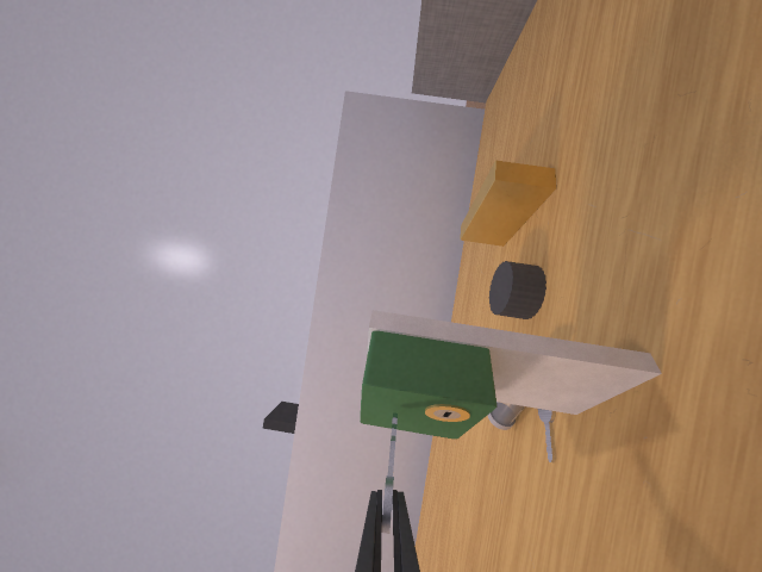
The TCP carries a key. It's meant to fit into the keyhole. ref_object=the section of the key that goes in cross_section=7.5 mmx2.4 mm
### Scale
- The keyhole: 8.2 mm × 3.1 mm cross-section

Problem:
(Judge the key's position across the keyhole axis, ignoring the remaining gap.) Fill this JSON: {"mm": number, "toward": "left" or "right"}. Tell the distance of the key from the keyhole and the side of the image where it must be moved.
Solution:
{"mm": 26, "toward": "right"}
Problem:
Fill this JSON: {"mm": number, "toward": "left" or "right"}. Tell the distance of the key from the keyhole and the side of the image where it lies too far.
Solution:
{"mm": 26, "toward": "left"}
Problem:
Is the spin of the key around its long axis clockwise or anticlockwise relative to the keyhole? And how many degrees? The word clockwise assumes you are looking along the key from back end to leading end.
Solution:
Can't tell exactly from this view: somewhere between 12.0° clockwise and 27.0° anticlockwise. I'd look again from closer, or from another side.
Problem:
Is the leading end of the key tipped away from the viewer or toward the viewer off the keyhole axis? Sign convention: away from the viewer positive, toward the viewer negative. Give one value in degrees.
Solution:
3.9
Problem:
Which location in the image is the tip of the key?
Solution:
[395, 413]
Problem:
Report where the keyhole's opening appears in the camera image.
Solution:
[447, 414]
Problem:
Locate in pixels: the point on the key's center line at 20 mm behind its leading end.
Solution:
[391, 456]
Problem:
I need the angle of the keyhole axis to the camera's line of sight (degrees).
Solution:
71.9°
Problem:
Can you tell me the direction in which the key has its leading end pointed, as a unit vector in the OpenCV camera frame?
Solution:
[0.12, -0.71, 0.69]
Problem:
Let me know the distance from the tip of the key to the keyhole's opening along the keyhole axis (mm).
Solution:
3 mm
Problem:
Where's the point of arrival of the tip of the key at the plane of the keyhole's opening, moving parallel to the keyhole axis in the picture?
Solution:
[395, 409]
